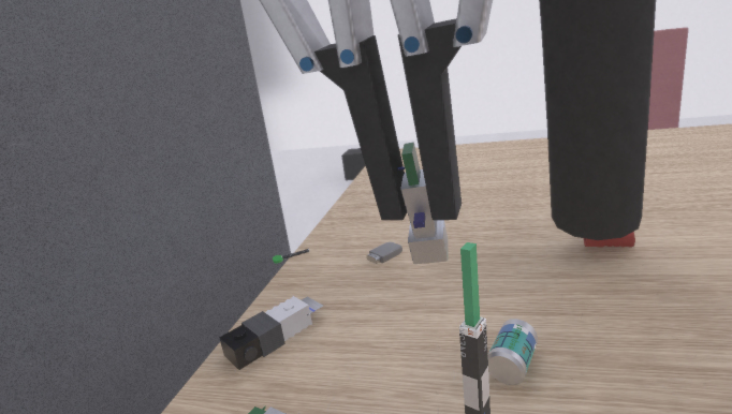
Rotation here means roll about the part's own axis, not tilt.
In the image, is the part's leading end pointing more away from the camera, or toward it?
Away
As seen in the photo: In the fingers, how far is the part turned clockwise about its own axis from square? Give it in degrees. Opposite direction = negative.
-11
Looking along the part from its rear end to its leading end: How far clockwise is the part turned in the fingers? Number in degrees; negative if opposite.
-11
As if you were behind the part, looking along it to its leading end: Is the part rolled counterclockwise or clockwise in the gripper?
Counterclockwise
